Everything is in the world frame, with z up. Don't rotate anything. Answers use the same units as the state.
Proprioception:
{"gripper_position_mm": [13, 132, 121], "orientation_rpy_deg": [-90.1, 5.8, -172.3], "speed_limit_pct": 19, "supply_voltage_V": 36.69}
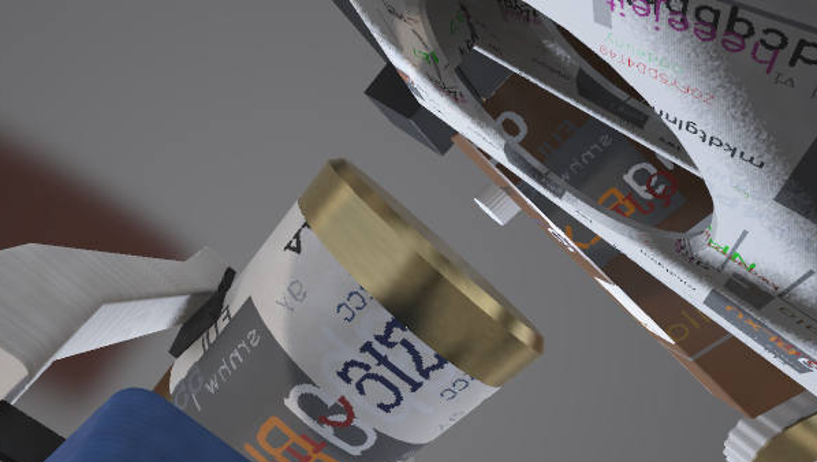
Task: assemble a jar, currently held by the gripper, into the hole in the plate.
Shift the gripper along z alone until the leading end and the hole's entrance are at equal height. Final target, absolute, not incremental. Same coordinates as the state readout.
[13, 132, 95]

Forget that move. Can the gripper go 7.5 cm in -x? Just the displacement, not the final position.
[-75, 0, 0]
